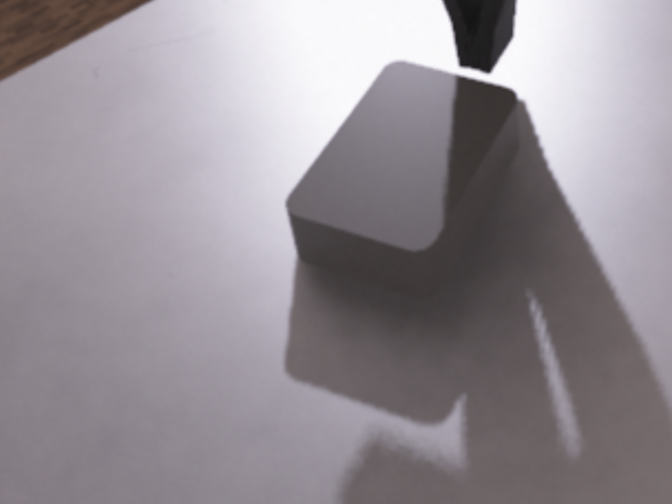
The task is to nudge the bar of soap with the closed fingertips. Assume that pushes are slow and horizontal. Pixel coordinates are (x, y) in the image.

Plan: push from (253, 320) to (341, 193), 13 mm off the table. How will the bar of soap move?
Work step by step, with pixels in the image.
In the image, it goes mostly up.
The center of mass is at (409, 171).
The push's line passes left of the center of mass.
Pushing up, left of the center of mass, turns it clockwise.
Answer: It slides, and turns clockwise by about 10° (seen from above).
